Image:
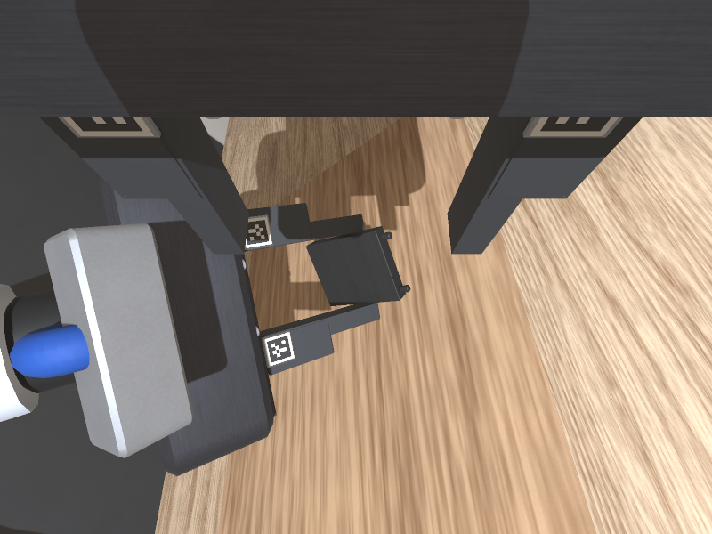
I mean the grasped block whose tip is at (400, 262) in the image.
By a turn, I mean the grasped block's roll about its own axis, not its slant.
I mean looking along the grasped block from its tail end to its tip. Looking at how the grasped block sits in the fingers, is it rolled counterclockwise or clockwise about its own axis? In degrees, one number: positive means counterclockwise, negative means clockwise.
-15
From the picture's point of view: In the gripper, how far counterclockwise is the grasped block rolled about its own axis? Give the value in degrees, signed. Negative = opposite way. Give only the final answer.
15
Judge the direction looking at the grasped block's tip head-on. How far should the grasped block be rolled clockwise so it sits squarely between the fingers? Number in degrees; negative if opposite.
15
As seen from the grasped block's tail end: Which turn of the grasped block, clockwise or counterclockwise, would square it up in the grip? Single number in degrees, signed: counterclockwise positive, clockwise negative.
15
